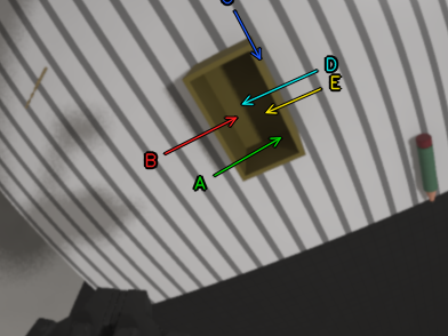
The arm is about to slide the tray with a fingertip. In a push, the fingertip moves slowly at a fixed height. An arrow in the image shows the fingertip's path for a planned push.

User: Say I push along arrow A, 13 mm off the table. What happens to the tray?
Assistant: It slides, and turns counterclockwise by about 35° (seen from above).

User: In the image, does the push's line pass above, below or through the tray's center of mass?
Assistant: Below it

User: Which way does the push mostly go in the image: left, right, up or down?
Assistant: right

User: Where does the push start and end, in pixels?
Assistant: From (214, 175) to (280, 138)
